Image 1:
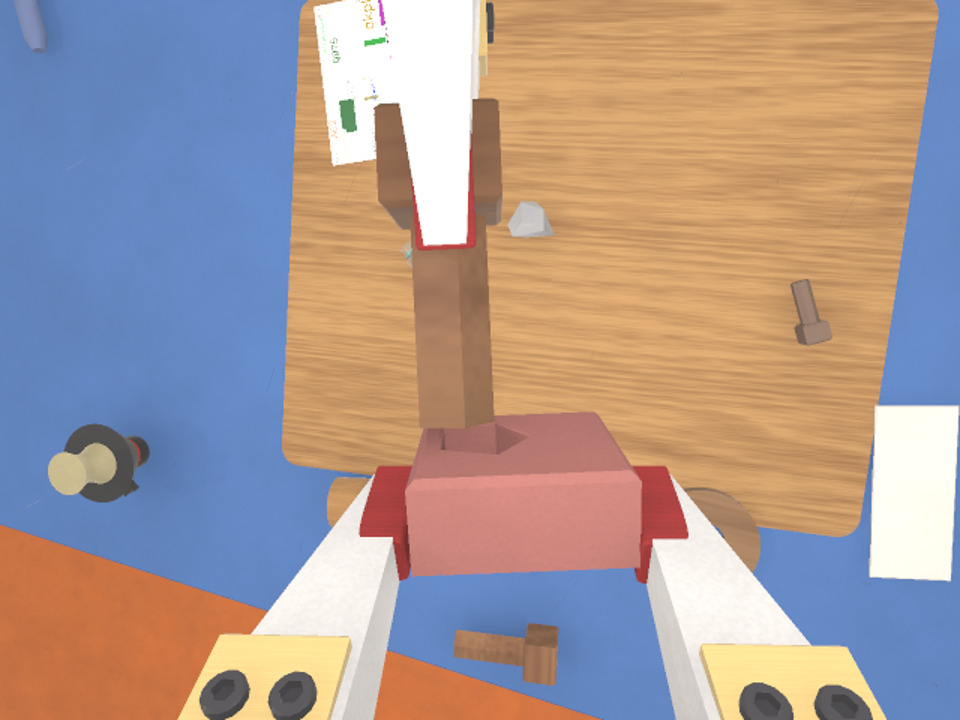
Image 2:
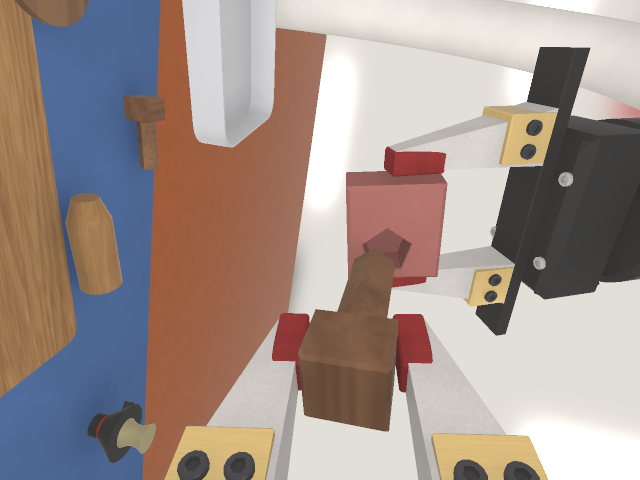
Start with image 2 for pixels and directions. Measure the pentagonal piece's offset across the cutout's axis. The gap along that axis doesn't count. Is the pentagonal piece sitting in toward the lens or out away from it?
out
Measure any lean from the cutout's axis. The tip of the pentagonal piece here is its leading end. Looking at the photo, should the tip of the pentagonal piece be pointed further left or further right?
It should be pointed further left.
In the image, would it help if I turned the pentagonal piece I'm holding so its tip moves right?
No
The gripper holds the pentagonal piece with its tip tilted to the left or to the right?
The tip is tilted to the right.
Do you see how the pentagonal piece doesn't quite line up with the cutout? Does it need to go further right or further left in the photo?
It needs to go further right.
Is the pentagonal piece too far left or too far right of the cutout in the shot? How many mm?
Left, 4.9 mm
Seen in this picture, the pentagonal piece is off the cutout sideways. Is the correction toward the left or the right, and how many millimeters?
Toward the right, 4.9 mm
